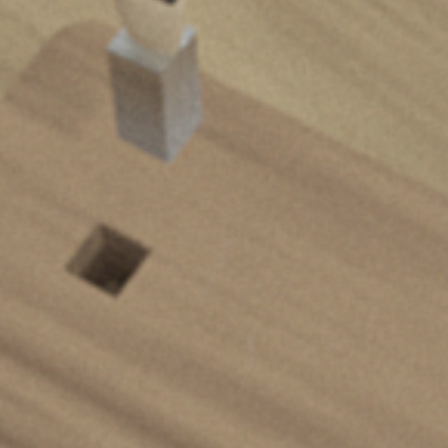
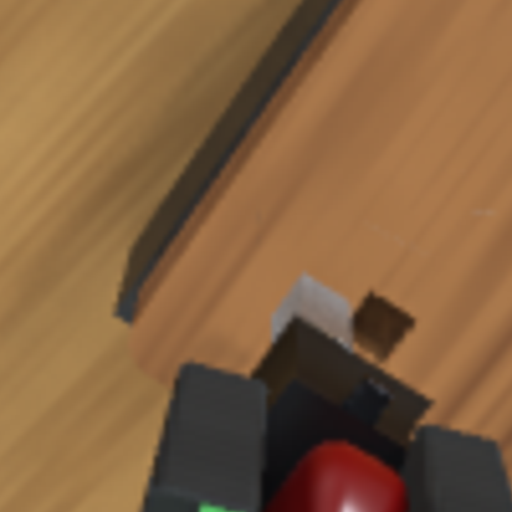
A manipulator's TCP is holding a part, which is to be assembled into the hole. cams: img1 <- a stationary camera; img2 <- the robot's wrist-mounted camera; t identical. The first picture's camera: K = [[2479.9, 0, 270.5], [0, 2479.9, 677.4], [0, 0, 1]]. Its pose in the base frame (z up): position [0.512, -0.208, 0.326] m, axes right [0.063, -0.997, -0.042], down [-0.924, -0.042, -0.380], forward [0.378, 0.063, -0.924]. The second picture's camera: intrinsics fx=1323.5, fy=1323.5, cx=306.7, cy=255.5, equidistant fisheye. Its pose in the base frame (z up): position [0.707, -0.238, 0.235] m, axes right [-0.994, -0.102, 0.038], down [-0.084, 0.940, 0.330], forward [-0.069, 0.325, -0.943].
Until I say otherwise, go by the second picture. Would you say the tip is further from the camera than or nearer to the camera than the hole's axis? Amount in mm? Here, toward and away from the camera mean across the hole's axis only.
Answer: nearer, 10 mm
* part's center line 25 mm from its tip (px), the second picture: (311, 378)
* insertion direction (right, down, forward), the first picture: [0.04, 0.38, 0.92]
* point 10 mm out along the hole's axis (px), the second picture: (383, 354)
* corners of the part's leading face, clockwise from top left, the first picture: (151, 97), (202, 123), (169, 166), (117, 140)
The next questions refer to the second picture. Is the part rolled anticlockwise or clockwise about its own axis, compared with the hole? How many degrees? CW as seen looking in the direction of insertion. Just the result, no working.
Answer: anticlockwise, 1°
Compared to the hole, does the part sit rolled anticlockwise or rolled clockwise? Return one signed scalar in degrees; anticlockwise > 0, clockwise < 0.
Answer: 1
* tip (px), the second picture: (310, 307)
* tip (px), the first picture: (160, 131)
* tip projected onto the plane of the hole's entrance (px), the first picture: (167, 184)
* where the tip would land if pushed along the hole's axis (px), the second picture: (307, 278)
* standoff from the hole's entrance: 12 mm
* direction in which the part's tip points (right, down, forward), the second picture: [0.00, -0.31, 0.95]
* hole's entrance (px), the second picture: (377, 328)
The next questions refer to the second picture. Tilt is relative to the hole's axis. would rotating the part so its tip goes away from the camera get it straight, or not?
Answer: no
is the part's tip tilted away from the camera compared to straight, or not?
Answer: yes
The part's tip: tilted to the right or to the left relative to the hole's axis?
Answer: right
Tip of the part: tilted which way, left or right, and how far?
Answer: 2° to the right
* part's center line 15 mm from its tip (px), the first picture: (153, 55)
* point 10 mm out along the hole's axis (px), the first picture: (98, 215)
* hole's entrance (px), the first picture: (107, 258)
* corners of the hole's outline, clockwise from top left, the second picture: (371, 291), (416, 320), (383, 363), (338, 335)
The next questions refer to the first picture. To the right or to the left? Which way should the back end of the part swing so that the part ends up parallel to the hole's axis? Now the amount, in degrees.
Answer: left, 2°
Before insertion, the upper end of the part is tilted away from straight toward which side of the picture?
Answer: Right
